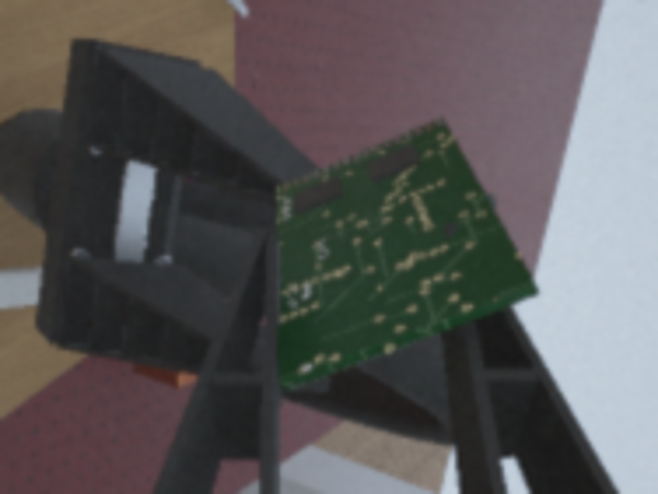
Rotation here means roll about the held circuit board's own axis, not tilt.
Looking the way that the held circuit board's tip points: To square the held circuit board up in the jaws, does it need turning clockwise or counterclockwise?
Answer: clockwise
